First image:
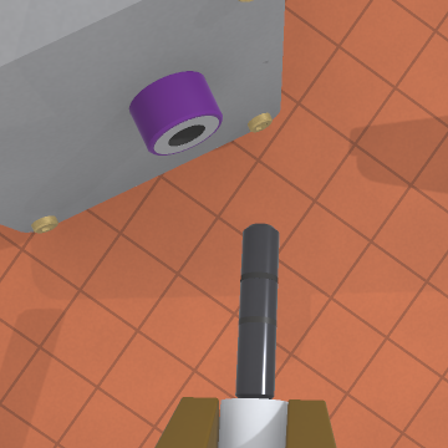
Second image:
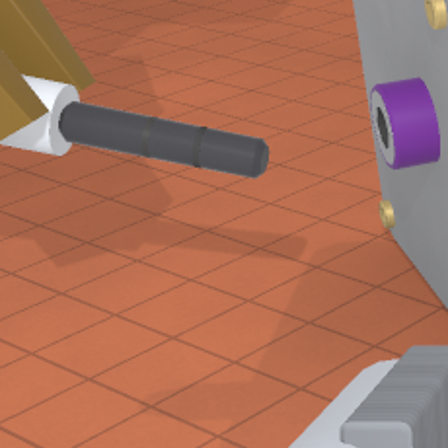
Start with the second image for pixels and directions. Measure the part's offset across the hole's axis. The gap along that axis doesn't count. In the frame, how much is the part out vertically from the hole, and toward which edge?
2 mm, toward the bottom edge
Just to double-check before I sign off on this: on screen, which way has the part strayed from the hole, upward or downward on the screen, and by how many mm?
Downward, 2 mm
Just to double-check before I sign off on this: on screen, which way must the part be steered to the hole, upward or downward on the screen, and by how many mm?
Upward, 2 mm
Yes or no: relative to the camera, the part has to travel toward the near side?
No
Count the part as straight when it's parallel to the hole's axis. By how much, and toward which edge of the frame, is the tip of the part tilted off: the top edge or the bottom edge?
22° toward the bottom edge
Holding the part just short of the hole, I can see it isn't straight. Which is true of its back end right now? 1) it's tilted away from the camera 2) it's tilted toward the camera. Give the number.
1
